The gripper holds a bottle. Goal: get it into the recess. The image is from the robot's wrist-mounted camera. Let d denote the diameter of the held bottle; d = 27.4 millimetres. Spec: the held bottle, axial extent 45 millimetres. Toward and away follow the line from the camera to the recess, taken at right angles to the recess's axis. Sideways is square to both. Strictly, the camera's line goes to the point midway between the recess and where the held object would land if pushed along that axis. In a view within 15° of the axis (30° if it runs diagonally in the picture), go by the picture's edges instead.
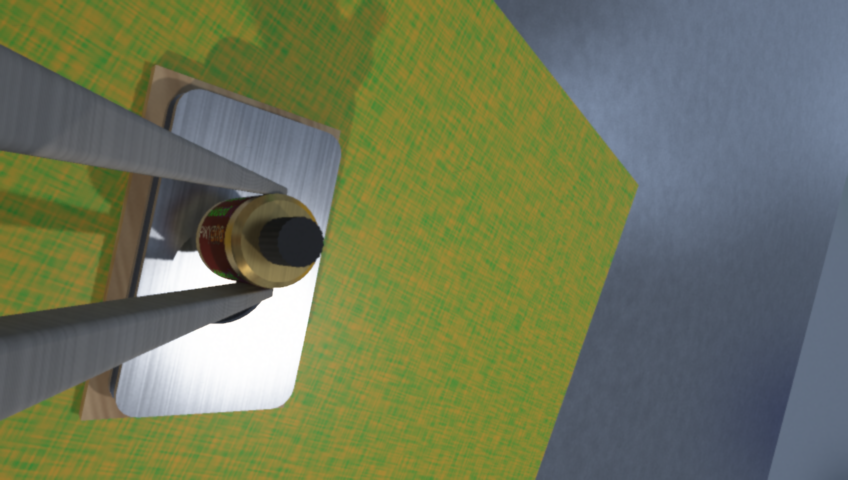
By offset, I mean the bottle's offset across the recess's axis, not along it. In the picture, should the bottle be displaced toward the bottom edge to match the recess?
Yes

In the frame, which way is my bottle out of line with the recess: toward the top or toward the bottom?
top

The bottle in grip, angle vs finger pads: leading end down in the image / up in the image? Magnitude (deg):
Down, 6°

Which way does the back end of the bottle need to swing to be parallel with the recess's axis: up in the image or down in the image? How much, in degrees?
Down, 6°

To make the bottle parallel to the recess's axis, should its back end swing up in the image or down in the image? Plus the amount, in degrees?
Down, 6°

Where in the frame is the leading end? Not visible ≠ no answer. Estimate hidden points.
(237, 239)

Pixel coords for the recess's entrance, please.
(224, 275)

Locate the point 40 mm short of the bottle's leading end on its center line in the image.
(292, 241)

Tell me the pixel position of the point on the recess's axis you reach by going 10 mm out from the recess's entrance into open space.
(235, 280)

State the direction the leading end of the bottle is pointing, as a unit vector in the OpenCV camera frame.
[-0.66, -0.01, 0.75]

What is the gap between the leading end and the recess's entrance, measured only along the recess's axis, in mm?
9.1 mm

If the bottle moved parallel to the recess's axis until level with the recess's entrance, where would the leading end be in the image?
(227, 236)
